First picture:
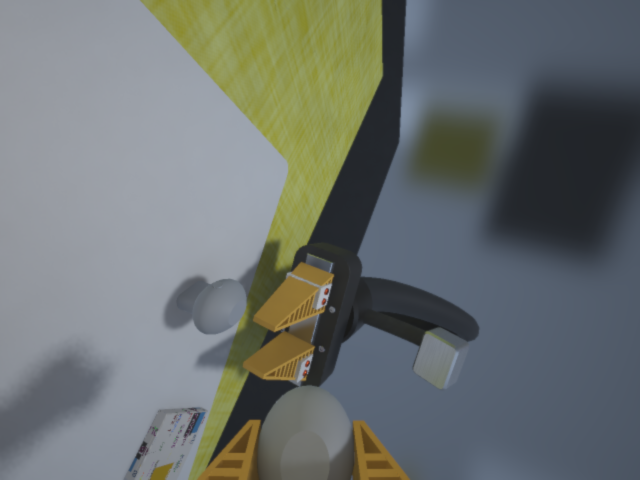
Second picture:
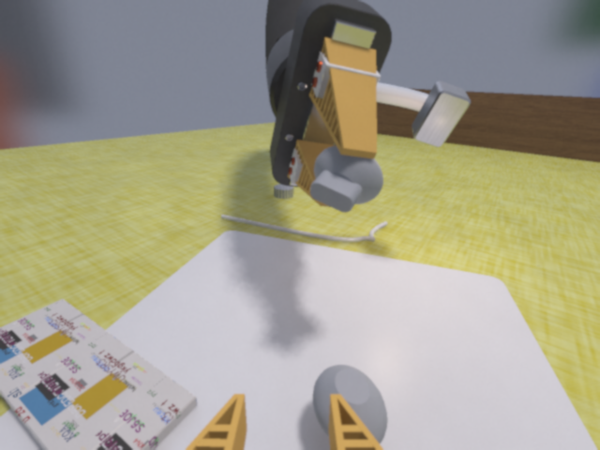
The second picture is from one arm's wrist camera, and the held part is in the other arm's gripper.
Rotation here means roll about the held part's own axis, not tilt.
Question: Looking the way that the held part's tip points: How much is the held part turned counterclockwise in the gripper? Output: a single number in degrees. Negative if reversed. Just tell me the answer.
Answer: -4
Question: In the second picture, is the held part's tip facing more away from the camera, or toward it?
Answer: toward
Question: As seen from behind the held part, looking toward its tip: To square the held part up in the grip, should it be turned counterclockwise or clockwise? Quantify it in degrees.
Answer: counterclockwise, 4°
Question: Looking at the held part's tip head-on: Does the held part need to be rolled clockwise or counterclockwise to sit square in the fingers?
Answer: clockwise
